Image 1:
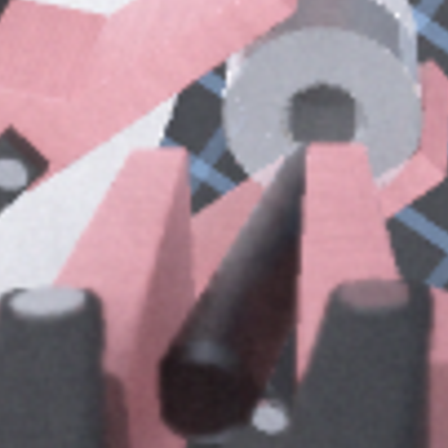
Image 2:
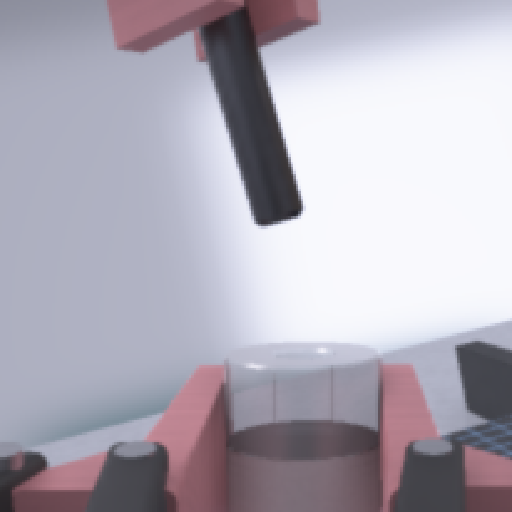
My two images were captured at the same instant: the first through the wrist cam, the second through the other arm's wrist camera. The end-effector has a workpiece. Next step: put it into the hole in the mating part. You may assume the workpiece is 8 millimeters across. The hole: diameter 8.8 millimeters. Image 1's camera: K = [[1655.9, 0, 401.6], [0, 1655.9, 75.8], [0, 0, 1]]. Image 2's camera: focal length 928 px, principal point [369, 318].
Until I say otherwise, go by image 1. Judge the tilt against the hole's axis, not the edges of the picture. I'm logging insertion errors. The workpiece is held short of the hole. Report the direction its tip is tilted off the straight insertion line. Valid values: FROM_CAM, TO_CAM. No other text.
FROM_CAM

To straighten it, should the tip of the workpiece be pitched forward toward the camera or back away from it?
The tip should be pitched forward toward the camera.

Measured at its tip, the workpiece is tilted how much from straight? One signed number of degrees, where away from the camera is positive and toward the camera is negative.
+13.3°

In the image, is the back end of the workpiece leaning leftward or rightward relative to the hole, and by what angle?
Leftward, 8.1°

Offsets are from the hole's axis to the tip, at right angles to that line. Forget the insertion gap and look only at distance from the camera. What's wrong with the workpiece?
Too close to the camera.
